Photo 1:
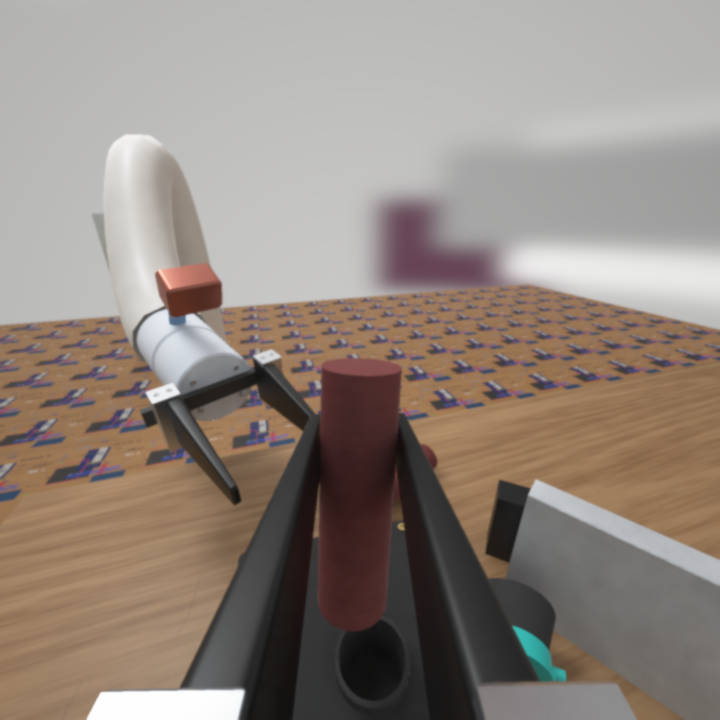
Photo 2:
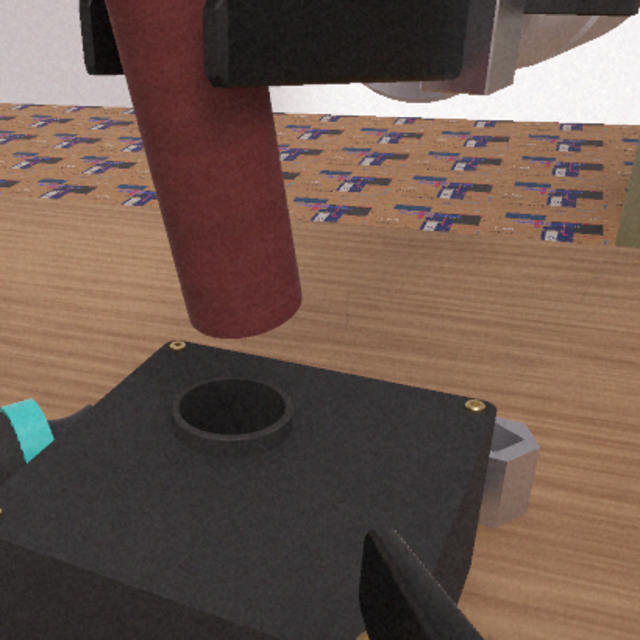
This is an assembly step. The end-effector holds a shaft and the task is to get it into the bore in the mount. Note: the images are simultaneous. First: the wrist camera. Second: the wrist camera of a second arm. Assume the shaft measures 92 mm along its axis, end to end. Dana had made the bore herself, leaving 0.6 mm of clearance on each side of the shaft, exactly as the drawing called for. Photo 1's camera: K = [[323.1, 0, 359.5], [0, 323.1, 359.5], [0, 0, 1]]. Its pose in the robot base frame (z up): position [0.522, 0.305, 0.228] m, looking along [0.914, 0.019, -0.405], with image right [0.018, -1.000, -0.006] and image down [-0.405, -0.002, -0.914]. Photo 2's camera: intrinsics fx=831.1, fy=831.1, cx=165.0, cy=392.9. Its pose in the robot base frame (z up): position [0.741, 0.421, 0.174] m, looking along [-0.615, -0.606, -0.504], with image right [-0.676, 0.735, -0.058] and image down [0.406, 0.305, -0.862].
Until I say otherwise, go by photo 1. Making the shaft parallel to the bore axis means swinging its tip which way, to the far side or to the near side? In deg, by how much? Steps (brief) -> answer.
Tip at [352, 596]
50 mm back along its center line: [357, 480]
If it were straight, that would be at [349, 501]
The difference has a component of 24.4 px to the far side
At about 2.25 px/mm, that's 24.4 / 2.25 = 10.8 mm
Its back end leans asin(10.8 / 50) = 12° that way, so its tip points to the near side
Answer: 12 deg to the far side

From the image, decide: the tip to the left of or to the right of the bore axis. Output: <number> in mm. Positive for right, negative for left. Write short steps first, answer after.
Tip at [352, 596], bore at [372, 655]
Gap along the axis ≈ 32.7 mm
Pushed straight in, it lands at [353, 642]
Its miss has a component of 18.4 px left
Scale that way ≈ 2.35 px/mm
Offset = 18.4 / 2.35 = 7.8 mm
Answer: -7.8

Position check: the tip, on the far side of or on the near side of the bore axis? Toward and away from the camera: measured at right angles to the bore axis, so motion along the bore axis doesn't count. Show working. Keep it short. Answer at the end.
Photo 1: tip at [352, 596], bore at [372, 655]
Photo 2: tip at [244, 304], bore at [231, 405]
Let g be the gap along the axis, d the offset away from photo 1's camera, and s the offset to the right in photo 1
s ≈ -7.8 mm
In photo 1 it looks 16.7 mm out along the axis: 0.4 g + 0.91 d + 0.05 s = 16.7
In photo 2 it looks 23.6 mm out along the axis: 0.85 g - 0.41 d + 0.32 s = 23.6
Solving: g = 32.8 mm, d = 4.4 mm
Answer: far side
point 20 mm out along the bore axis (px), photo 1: [372, 627]
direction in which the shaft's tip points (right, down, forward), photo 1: [-0.04, 0.98, 0.20]
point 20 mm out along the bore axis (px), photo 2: [230, 337]
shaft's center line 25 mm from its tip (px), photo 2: [224, 209]
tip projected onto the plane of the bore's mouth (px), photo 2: [245, 422]
